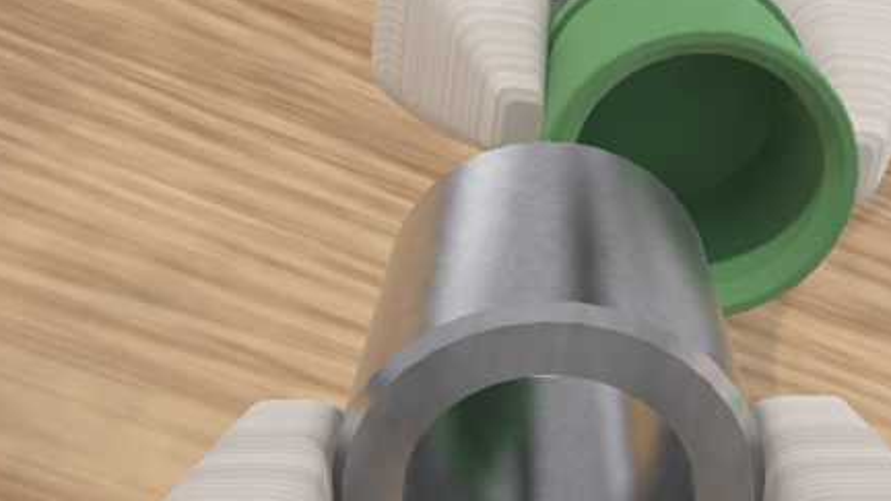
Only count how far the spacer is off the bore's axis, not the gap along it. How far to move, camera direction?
3 mm away from the camera.

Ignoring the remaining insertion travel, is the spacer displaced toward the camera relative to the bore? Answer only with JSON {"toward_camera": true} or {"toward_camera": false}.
{"toward_camera": true}

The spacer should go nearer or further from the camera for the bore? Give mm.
Further, 3 mm.

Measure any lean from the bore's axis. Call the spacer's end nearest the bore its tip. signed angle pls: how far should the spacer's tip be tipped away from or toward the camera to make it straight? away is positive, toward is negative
+2°

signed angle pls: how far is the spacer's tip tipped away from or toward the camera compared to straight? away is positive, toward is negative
-2°

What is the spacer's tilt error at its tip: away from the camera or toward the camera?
The tip is off by 2° toward the camera.

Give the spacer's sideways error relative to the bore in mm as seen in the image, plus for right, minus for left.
-19 mm

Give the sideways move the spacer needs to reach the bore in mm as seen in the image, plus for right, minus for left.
+19 mm
